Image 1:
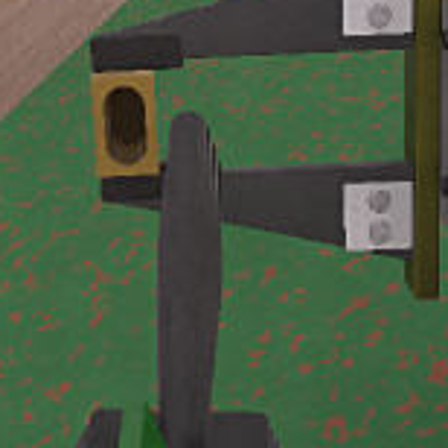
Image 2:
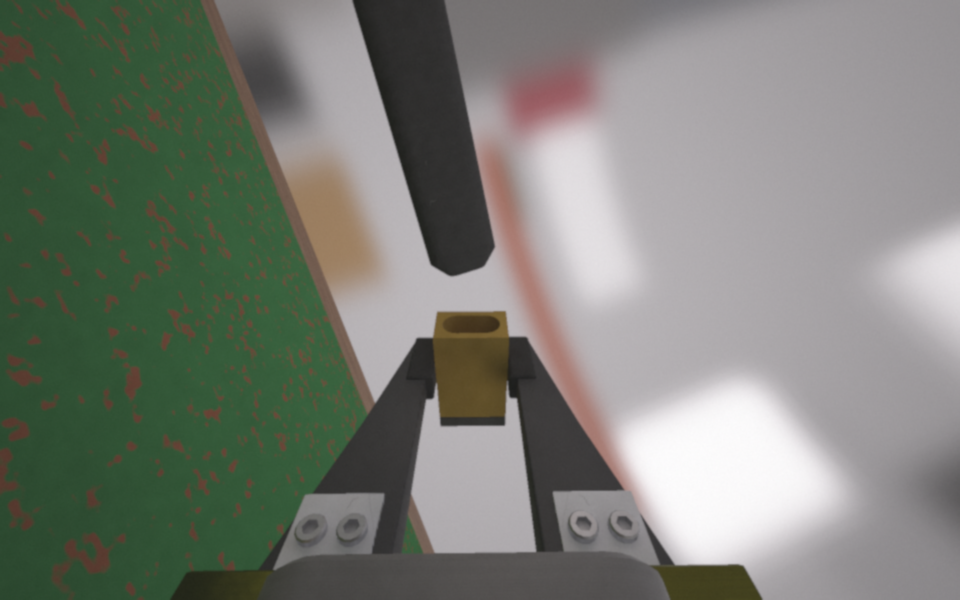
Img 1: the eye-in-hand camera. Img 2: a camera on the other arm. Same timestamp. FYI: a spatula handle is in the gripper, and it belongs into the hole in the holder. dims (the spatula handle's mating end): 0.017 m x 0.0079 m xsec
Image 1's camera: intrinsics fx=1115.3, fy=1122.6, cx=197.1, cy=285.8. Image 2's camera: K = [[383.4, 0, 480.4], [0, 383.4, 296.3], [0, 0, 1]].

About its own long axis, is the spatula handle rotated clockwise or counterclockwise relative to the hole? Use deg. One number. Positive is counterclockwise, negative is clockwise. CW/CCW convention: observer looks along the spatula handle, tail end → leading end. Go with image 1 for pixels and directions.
16

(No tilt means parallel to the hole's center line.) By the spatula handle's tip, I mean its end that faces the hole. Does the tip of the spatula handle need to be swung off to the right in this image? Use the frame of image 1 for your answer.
No.

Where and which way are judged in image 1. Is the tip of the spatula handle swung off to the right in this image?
Yes.

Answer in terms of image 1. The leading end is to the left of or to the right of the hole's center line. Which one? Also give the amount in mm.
Right, 15.8 mm

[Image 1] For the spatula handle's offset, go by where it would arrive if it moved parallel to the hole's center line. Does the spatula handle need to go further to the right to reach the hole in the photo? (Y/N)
N

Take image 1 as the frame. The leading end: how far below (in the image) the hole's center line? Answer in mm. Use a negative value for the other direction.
-0.2

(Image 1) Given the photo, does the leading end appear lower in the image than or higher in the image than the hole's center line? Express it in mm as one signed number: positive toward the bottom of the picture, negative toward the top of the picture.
-0.2

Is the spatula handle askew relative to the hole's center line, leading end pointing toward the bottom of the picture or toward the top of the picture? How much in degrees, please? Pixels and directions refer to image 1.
Up, 12°
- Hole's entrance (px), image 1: x=125, y=126
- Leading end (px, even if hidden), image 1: x=196, y=141
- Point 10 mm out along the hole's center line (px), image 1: x=124, y=131
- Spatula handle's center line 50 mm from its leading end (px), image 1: x=191, y=239
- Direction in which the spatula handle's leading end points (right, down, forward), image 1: [0.02, -0.46, 0.89]
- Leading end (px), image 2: x=466, y=268
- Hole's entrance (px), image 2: x=471, y=323
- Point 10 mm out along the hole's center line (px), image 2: x=470, y=298
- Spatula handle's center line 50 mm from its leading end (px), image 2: x=409, y=39
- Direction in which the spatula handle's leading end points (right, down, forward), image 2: [0.21, 0.87, 0.46]
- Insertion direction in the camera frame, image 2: [0.00, 0.85, 0.52]
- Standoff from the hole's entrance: 28.6 mm
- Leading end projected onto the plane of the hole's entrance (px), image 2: x=468, y=355
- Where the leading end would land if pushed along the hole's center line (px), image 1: x=190, y=124

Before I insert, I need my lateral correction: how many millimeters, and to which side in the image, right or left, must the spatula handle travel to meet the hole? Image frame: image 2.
1.0 mm, right
